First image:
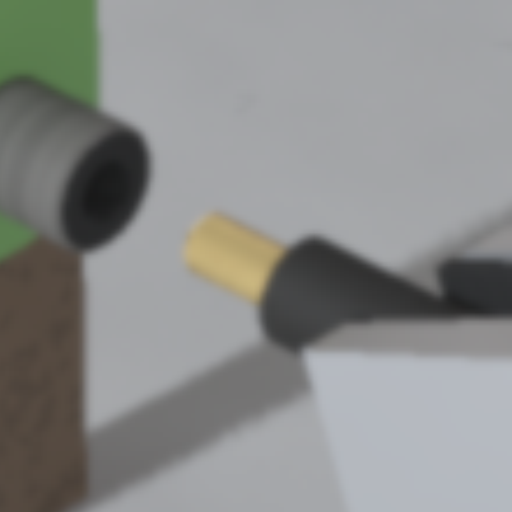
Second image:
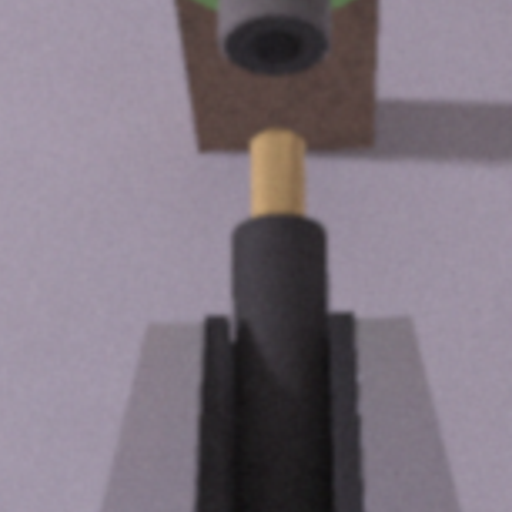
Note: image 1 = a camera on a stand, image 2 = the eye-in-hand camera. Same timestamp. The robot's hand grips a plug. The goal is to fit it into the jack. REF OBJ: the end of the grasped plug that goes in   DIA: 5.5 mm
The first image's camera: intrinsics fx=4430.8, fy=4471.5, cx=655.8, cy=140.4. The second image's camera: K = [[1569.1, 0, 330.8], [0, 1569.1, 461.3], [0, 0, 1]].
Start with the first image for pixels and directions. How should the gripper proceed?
It's lined up and straight, so guide it straight in.
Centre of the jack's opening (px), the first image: (106,190)
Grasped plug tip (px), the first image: (200,239)
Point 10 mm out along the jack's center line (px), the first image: (192,235)
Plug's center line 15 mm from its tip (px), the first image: (333,308)
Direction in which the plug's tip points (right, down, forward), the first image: [-0.78, -0.36, 0.51]
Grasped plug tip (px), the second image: (277,138)
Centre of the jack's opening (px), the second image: (275,46)
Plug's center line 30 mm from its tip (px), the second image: (282,414)
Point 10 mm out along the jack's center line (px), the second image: (277,130)
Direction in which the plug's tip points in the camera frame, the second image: [-0.03, -0.94, 0.34]
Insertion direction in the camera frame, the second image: [-0.03, -0.94, 0.34]
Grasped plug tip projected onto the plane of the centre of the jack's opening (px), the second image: (275,46)
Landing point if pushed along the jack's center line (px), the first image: (106,191)
